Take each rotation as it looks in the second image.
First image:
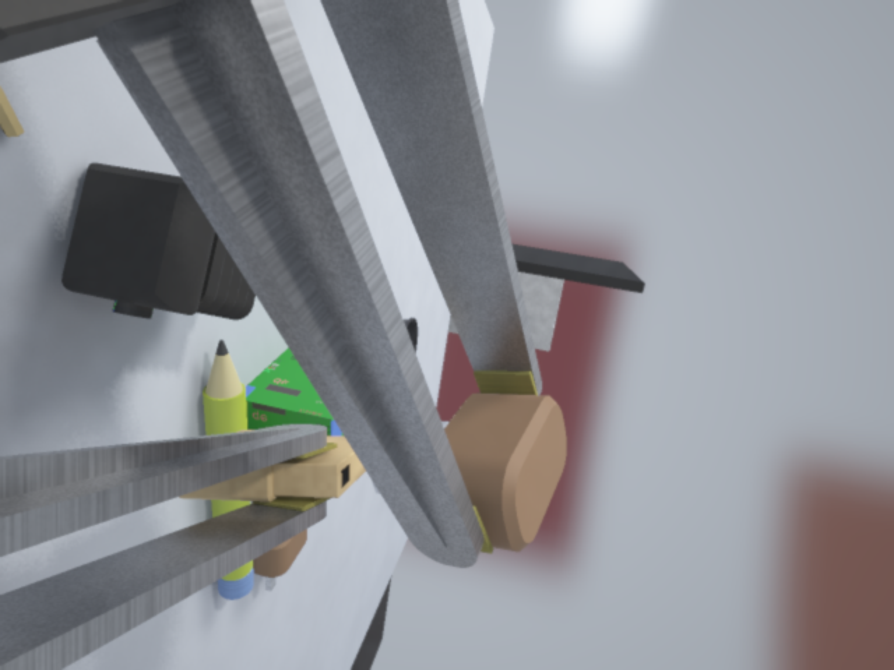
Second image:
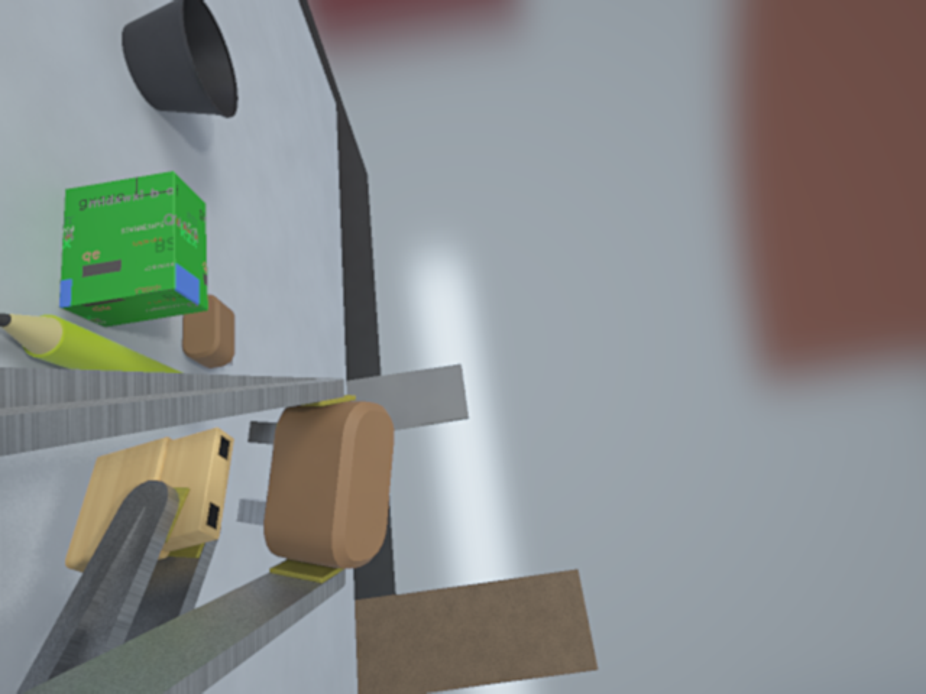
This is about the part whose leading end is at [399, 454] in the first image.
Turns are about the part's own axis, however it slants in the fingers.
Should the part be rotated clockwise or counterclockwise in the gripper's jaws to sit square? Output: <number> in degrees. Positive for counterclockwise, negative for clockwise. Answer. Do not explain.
11
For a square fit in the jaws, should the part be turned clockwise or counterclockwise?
counterclockwise
